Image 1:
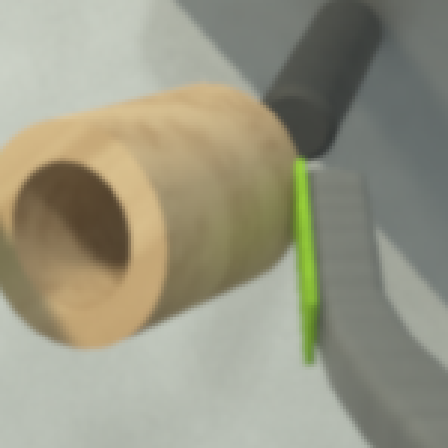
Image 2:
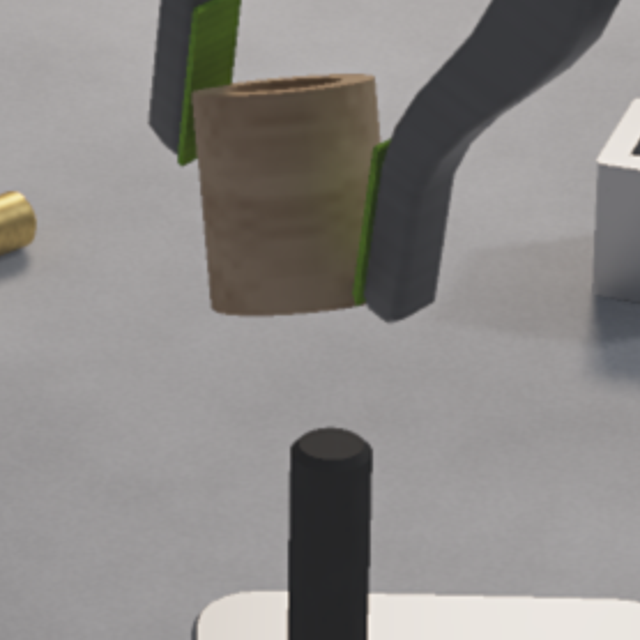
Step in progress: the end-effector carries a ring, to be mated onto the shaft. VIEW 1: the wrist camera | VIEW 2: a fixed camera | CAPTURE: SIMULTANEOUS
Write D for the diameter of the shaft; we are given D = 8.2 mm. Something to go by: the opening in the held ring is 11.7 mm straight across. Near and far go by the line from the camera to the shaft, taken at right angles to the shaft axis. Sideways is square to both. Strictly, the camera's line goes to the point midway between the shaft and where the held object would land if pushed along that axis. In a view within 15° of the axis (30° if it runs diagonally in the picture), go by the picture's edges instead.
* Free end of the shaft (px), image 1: [294, 127]
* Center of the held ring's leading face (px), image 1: [216, 183]
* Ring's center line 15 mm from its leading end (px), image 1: [118, 217]
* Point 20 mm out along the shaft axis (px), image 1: [246, 213]
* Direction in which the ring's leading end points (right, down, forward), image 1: [0.53, -0.08, 0.84]
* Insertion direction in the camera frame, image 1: [0.25, -0.28, 0.93]
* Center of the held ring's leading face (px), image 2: [302, 302]
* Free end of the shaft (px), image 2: [331, 443]
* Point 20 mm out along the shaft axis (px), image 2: [335, 262]
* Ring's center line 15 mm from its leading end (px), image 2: [289, 150]
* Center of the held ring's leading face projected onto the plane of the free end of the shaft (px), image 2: [300, 429]
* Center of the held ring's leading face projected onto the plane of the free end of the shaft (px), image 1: [252, 124]

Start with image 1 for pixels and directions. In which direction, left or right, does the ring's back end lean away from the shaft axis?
Left

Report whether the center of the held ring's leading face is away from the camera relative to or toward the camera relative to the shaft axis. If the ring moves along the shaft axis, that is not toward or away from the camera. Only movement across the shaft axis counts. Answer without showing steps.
Away

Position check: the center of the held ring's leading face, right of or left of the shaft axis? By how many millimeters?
3.6 mm left

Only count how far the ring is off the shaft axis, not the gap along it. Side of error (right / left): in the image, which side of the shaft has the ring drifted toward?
Left

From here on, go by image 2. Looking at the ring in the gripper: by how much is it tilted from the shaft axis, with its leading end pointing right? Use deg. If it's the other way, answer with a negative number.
6.1

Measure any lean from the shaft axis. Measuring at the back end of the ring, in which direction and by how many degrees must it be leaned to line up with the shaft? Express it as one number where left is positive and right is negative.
-6.1°

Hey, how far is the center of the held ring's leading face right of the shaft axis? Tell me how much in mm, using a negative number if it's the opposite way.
-3.1

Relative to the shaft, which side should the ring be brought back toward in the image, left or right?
Right
